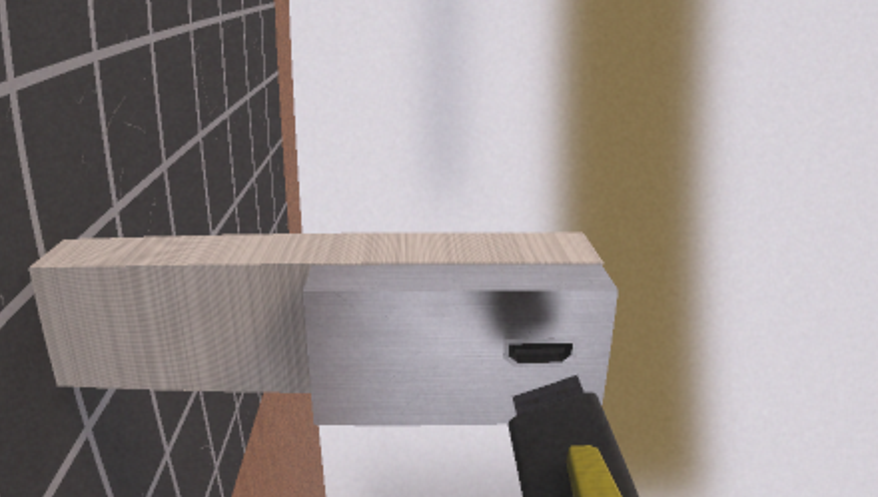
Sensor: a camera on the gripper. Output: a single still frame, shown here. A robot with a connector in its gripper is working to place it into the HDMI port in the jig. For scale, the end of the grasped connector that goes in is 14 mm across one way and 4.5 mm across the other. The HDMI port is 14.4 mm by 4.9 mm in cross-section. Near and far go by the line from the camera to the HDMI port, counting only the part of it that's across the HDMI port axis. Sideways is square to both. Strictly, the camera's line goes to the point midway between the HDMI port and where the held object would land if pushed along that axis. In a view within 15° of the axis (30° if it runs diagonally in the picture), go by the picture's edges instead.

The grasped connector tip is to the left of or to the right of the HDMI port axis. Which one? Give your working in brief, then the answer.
Leading end at (547, 393), HDMI port at (540, 353)
Gap along the axis ≈ 14.6 mm
Pushed straight in, it lands at (536, 358)
Its miss has a component of 5.8 px to the left
Scale that way ≈ 4.47 px/mm
Offset = 5.8 / 4.47 = 1.3 mm
Answer: Left

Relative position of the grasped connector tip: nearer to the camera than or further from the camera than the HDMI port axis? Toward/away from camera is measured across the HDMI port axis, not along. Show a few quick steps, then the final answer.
Leading end at (547, 393), HDMI port at (540, 353)
Gap along the axis ≈ 14.6 mm
Pushed straight in, it lands at (536, 358)
Its miss has a component of 4.0 px further from the camera
Scale that way ≈ 3.84 px/mm
Offset = 4.0 / 3.84 = 1.0 mm
Answer: Further

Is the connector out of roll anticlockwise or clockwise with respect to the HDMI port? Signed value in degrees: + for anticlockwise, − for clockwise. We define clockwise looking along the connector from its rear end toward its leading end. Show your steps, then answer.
Across its leading end, its midline runs from (515, 404) to (579, 382)
Matched to the HDMI port, that would run from (513, 394) to (580, 392)
So it's rolled about 21° anticlockwise
Answer: +21
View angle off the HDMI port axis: 31°
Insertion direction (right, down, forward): [0.01, -0.40, 0.91]
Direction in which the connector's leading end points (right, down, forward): [0.01, -0.40, 0.91]
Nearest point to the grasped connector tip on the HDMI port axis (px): (552, 387)
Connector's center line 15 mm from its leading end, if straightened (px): (560, 436)
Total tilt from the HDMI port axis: 0°
